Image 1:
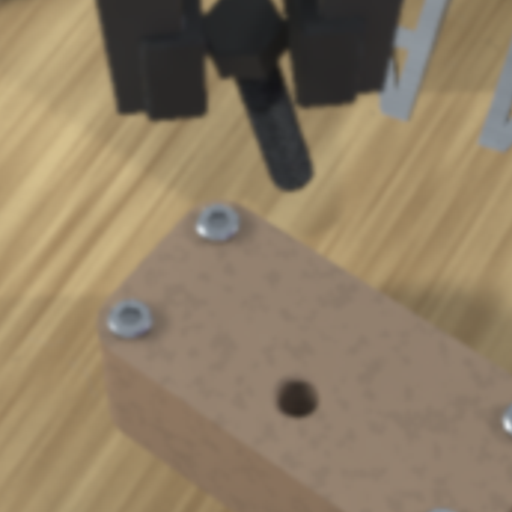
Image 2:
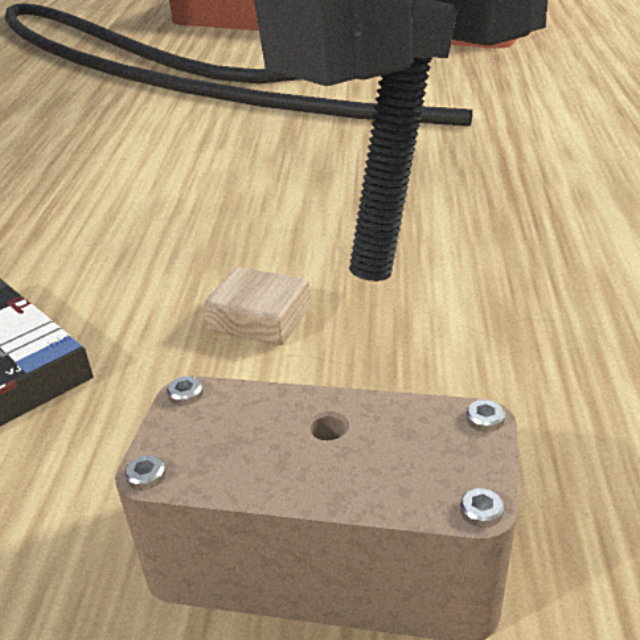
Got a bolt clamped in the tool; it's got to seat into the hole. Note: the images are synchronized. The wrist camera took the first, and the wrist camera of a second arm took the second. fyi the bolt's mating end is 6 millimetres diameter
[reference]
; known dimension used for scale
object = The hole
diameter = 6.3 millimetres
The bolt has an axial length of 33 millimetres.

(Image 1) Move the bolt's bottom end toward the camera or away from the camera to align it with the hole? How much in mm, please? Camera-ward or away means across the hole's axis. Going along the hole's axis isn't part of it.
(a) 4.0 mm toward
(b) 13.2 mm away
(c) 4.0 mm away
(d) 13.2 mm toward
d
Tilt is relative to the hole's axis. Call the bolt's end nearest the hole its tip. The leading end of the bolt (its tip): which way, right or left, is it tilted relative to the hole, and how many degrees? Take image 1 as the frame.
Right, 12°
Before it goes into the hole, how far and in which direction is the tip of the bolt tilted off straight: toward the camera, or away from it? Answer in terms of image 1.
2° away from the camera
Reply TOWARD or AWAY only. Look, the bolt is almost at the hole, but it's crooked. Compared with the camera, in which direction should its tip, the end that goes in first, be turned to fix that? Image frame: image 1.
TOWARD
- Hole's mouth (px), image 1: [298, 396]
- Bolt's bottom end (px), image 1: [292, 174]
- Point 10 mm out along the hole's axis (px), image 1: [300, 364]
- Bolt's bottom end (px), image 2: [370, 272]
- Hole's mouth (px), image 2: [327, 425]
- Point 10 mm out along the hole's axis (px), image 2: [325, 382]
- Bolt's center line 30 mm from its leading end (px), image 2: [411, 33]
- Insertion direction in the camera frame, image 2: [0.06, 0.77, 0.63]
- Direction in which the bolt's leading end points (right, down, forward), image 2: [-0.11, 0.83, 0.54]
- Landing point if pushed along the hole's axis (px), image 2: [372, 469]
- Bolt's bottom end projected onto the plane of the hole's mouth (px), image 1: [286, 317]
